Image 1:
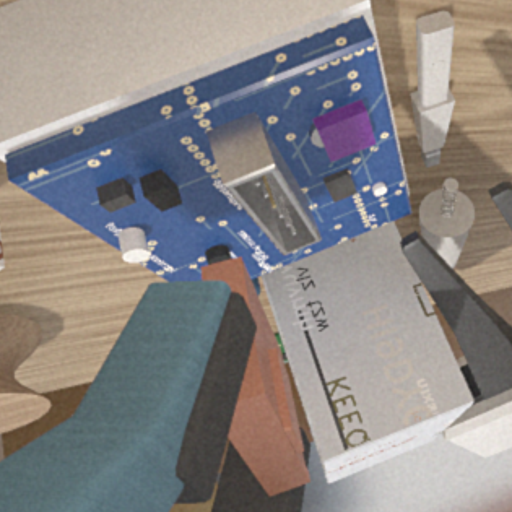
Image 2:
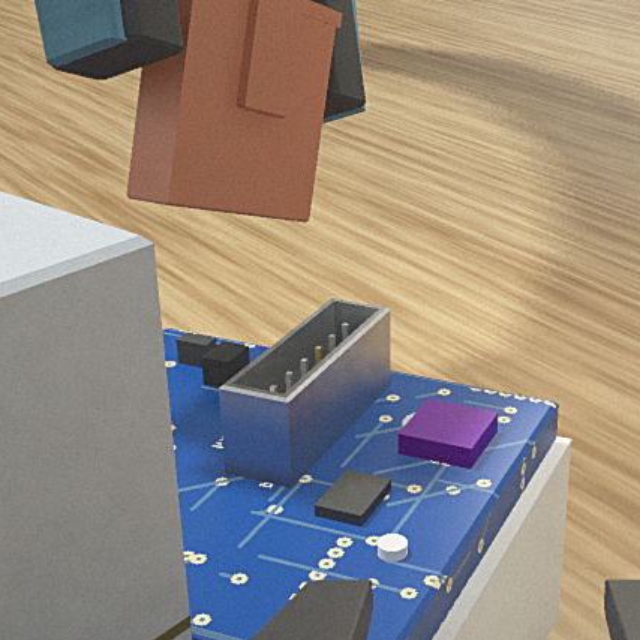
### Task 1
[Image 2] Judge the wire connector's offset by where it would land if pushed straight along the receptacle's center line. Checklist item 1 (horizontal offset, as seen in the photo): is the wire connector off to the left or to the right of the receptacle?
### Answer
Left
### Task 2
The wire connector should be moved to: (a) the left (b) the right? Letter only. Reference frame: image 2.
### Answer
b
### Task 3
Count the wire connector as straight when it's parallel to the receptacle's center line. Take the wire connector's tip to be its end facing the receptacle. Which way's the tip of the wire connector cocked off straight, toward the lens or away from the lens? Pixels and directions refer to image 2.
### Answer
Toward
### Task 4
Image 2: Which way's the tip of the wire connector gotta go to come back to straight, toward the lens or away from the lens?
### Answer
Away
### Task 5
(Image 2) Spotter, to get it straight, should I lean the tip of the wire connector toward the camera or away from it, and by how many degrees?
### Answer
Away from the camera, 17.8°
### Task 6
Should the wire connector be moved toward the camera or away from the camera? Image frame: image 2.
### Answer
toward the camera
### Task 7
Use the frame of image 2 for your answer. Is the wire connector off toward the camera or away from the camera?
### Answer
away from the camera
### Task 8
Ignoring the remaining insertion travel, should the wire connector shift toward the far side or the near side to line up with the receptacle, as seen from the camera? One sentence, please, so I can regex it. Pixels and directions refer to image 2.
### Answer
It should shift toward the near side.
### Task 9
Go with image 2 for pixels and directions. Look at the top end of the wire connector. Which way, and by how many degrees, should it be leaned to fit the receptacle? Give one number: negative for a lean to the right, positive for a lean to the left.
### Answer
+10.4°
